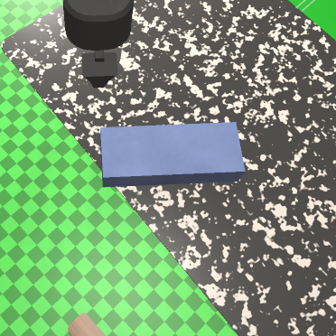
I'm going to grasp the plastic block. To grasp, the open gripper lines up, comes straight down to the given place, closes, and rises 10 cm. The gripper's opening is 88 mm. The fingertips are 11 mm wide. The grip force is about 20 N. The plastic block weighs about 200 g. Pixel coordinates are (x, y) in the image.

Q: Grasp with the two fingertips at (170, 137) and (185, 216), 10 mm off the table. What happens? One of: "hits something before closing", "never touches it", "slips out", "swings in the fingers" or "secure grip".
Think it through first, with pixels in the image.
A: Way in: a finger hits the plastic block at (168, 128).
Answer: hits something before closing
